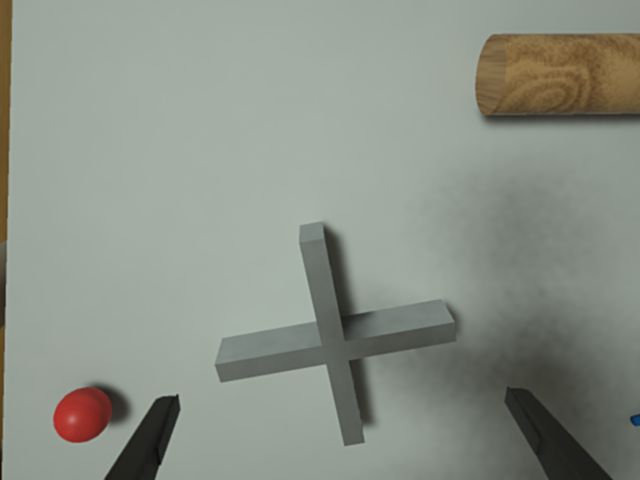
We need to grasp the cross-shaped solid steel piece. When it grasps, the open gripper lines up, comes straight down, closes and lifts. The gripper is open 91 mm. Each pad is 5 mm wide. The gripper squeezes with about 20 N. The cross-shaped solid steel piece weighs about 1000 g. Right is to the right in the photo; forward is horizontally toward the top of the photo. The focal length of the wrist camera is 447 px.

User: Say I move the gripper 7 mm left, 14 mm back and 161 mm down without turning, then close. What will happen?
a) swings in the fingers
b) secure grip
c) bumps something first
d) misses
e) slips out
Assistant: a
